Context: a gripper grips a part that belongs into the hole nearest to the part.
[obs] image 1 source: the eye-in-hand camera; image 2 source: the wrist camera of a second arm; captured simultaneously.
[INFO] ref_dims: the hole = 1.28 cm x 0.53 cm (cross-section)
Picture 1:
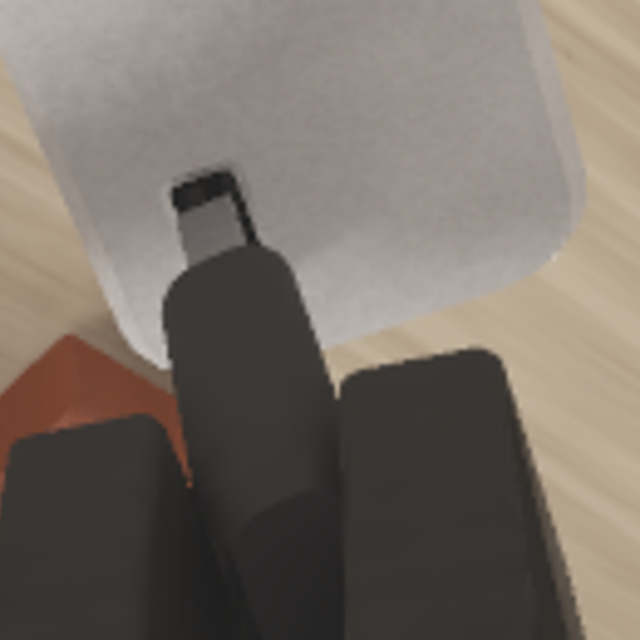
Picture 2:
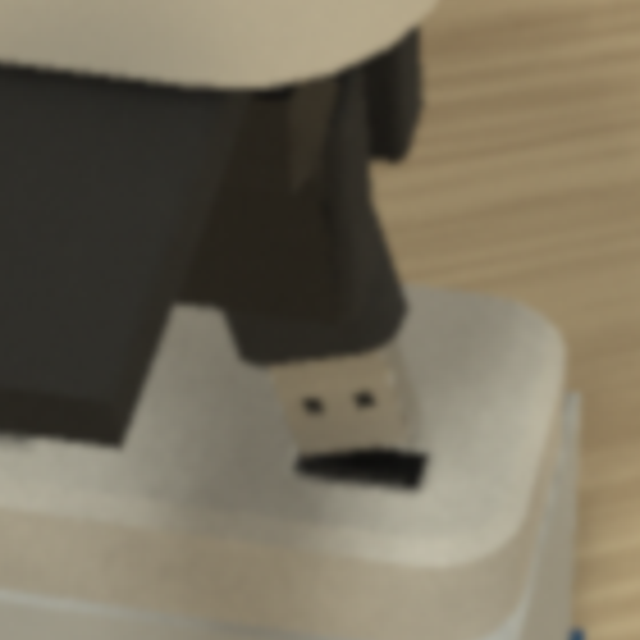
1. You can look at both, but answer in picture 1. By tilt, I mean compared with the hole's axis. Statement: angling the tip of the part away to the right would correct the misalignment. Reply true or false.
true
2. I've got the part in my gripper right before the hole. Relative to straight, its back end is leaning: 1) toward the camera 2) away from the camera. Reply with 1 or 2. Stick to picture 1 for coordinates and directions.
1
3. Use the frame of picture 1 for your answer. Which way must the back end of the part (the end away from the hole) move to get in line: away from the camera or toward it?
Away from the camera
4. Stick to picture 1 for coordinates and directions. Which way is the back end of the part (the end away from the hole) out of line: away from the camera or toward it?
Toward it
